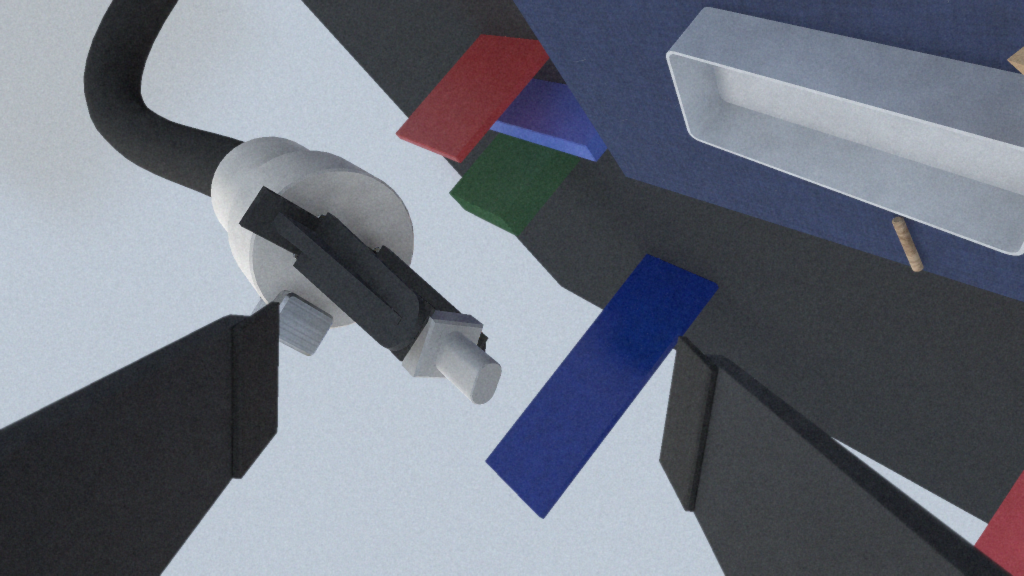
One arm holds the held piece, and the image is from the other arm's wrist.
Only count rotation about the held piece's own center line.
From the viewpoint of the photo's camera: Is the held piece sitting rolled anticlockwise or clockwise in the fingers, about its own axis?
anticlockwise
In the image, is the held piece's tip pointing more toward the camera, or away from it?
toward
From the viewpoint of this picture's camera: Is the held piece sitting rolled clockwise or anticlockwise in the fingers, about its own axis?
anticlockwise
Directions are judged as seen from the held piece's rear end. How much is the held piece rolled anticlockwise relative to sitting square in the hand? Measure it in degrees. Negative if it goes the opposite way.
-18
